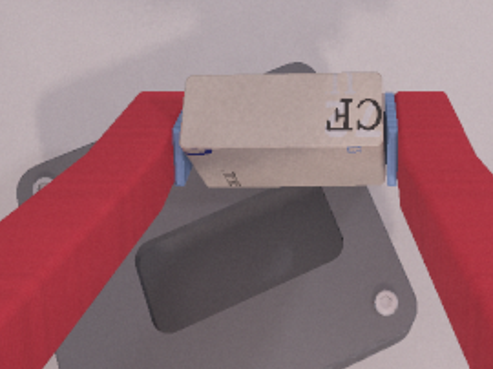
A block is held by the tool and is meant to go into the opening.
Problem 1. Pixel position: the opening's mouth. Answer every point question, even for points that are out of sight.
[239, 250]
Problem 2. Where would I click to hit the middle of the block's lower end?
[296, 152]
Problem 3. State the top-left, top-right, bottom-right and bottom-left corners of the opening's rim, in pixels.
[130, 248], [314, 169], [349, 253], [157, 340]
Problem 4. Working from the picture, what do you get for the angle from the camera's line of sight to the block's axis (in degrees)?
19 deg
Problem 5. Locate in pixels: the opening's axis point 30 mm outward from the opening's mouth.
[217, 212]
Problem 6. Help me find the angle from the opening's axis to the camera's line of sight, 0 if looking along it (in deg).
13 deg
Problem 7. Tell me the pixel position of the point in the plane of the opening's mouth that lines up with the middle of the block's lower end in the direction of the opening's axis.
[299, 170]
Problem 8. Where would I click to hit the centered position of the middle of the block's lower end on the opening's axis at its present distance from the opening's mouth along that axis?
[231, 237]
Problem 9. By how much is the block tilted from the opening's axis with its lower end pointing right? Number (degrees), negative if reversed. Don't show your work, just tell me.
+3
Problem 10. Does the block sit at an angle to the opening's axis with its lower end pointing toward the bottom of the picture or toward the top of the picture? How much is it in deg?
down, 1 deg
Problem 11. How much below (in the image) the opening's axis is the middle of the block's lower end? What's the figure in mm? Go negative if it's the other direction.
-14.8
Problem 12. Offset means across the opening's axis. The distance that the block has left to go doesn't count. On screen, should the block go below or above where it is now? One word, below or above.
below
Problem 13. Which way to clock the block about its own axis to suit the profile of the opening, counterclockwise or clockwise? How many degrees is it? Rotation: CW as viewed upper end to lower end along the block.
counterclockwise, 24 deg
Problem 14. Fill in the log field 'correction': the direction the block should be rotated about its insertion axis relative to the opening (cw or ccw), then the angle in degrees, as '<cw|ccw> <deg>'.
ccw 24
